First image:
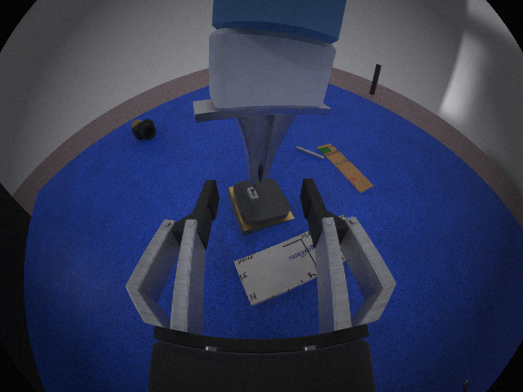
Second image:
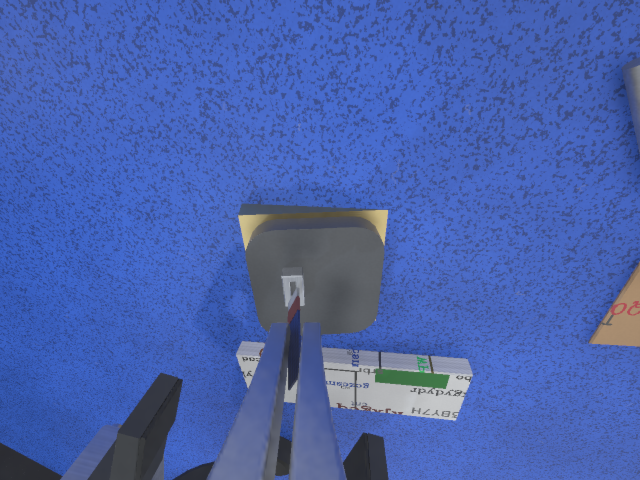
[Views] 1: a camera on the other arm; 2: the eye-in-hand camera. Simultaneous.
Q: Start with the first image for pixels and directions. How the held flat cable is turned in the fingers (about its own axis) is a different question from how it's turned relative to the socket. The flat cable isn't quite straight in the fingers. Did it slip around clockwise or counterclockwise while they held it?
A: It slipped around clockwise, 26 degrees.

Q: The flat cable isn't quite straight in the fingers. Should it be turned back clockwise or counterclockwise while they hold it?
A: It should be turned back counterclockwise, 26 degrees.

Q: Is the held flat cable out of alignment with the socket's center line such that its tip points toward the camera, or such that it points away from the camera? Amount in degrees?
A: 1° toward

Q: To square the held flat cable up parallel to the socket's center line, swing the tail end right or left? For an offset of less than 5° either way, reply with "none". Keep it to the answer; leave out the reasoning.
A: none

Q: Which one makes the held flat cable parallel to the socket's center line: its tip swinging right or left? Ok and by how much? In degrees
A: 3° right

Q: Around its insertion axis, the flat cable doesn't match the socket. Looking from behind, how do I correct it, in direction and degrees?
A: Counter-clockwise by 26°

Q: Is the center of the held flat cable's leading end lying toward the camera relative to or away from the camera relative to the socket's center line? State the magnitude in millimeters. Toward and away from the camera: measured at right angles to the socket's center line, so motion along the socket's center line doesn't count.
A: 0 mm
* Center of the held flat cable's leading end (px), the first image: [253, 191]
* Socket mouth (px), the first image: [252, 192]
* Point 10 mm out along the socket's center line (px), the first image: [254, 184]
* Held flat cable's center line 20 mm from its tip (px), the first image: [257, 175]
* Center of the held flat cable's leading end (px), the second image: [293, 296]
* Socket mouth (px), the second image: [293, 292]
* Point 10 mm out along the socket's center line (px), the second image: [292, 314]
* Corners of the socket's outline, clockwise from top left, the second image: [289, 282], [295, 282], [297, 301], [291, 301]
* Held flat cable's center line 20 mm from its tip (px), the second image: [294, 346]
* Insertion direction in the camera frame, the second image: [-0.06, -0.53, 0.85]
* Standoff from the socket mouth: 2 mm
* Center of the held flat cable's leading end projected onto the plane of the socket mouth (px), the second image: [293, 292]
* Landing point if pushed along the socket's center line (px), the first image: [253, 192]
